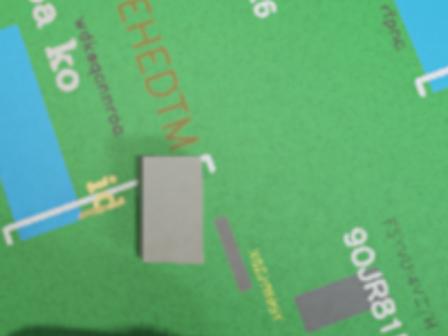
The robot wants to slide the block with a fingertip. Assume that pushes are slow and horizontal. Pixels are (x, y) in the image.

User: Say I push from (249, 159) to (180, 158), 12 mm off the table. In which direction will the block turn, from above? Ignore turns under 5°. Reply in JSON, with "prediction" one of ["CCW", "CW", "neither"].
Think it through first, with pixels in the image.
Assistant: In the image, it goes mostly left.
The center of mass is at (169, 206).
The push's line passes above the center of mass.
Pushing left, above the center of mass, turns it counterclockwise.
Answer: {"prediction": "CCW"}
